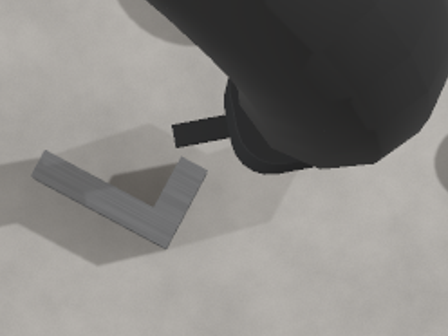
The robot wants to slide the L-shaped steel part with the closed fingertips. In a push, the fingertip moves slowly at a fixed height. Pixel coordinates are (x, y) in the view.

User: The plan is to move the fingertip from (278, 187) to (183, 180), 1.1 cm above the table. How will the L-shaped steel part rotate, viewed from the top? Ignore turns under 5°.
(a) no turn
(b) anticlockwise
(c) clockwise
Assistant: b
